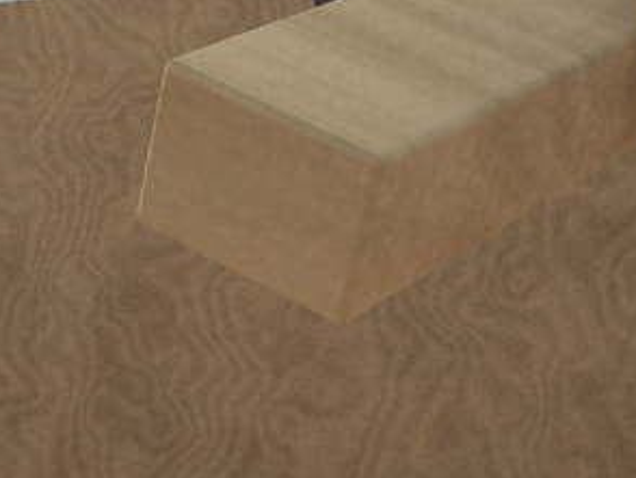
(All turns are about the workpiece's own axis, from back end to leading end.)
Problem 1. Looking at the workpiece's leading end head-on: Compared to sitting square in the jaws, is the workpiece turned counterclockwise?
no

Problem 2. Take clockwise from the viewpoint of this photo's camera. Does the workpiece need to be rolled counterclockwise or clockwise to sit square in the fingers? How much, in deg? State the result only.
counterclockwise, 28°
